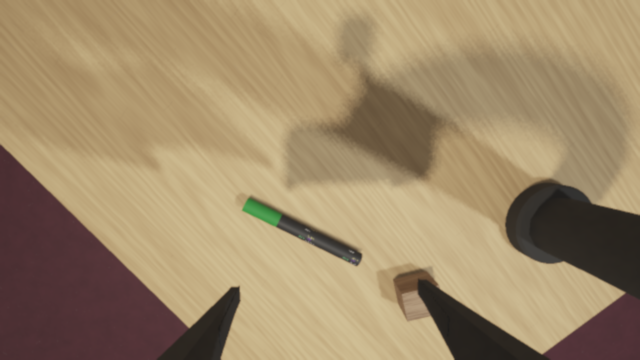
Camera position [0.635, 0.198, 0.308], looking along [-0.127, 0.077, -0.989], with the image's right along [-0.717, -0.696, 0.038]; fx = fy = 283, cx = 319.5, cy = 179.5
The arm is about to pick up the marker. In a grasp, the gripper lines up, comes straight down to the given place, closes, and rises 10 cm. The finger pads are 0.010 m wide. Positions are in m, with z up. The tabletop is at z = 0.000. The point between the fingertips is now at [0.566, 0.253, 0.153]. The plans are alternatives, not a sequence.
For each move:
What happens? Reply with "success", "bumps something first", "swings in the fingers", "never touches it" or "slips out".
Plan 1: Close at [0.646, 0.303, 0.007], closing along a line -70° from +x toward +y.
never touches it
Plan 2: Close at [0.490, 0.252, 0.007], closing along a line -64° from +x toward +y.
never touches it
